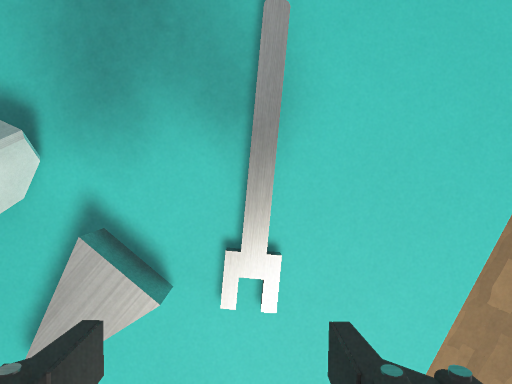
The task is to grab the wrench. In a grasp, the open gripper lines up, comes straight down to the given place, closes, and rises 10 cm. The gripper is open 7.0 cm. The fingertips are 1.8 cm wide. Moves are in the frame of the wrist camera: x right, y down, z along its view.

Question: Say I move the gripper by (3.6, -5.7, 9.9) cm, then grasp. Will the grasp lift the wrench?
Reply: Yes.
